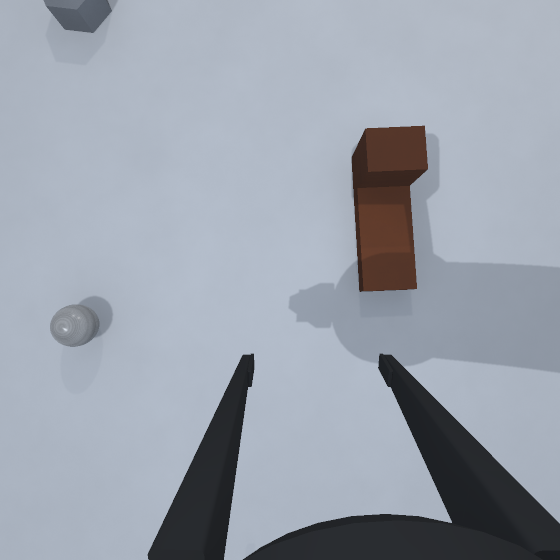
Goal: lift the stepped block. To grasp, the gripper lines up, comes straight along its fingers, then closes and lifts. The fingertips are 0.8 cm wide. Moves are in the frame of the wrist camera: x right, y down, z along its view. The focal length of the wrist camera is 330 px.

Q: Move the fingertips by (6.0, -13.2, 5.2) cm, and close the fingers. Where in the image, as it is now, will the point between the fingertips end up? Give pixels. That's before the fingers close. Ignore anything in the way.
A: (403, 129)

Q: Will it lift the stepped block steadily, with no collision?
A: Yes.
